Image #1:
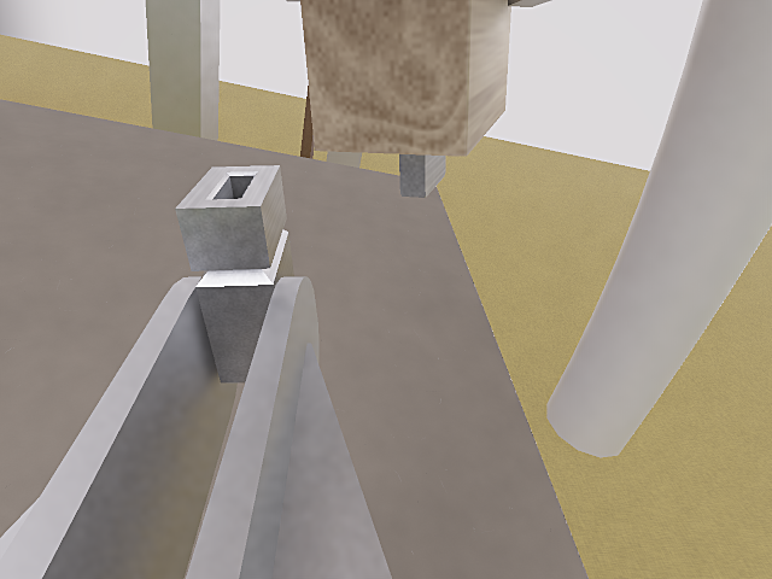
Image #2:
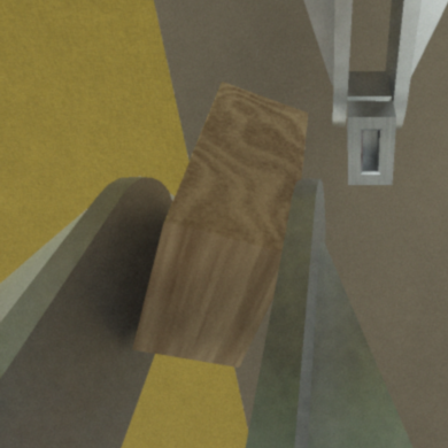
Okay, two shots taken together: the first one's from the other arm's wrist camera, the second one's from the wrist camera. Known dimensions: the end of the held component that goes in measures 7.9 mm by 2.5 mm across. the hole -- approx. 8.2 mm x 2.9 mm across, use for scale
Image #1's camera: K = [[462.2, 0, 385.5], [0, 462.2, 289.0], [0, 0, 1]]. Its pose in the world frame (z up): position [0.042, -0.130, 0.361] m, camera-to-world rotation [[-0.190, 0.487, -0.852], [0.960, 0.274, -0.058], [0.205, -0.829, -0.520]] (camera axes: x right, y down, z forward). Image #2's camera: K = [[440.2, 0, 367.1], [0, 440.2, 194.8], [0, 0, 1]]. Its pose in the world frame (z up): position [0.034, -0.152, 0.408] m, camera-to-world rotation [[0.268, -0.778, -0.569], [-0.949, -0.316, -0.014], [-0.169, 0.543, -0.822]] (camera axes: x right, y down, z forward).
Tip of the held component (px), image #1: x=424, y=185
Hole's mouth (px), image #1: x=233, y=184
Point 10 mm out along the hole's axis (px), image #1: x=214, y=83
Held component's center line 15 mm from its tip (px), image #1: x=423, y=18
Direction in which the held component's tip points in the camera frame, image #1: [0.05, 0.87, 0.49]
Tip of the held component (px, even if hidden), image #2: x=250, y=138
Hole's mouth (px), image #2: x=371, y=152
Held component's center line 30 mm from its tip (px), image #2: x=216, y=271
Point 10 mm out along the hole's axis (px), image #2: x=374, y=184
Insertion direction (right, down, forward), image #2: [-0.04, -0.57, 0.82]
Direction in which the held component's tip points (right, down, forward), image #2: [-0.08, -0.60, 0.79]
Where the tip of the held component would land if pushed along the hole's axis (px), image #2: x=251, y=137
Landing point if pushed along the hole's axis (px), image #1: x=424, y=188

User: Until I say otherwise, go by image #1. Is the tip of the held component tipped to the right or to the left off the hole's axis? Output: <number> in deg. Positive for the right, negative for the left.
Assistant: +2

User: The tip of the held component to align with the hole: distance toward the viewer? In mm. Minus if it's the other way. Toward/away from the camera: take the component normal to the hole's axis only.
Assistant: -5

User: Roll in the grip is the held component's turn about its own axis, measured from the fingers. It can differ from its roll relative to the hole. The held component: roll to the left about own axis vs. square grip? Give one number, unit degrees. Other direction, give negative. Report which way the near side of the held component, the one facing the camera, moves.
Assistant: +24

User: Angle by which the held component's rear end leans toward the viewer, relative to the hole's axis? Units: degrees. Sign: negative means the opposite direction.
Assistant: -2

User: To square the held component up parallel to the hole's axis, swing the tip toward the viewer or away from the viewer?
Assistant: Away

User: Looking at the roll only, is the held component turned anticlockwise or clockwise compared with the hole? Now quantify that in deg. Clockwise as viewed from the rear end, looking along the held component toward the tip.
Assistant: Clockwise, 23 deg

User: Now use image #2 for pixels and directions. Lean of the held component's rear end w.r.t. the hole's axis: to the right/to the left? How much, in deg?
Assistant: Right, 2 deg

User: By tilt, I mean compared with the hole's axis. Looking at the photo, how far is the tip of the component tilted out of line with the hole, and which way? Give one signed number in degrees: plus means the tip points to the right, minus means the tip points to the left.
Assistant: -2°

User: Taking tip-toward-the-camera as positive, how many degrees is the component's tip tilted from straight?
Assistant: 2 degrees

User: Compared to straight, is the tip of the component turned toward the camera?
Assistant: Yes
